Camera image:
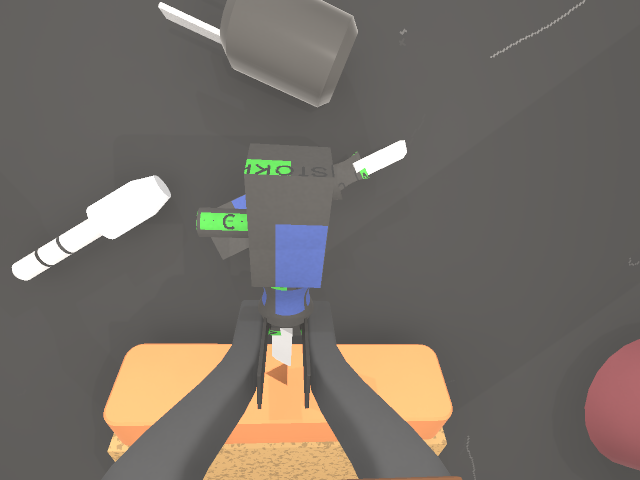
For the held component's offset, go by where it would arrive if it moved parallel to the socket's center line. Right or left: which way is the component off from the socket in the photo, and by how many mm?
Right, 1.2 mm
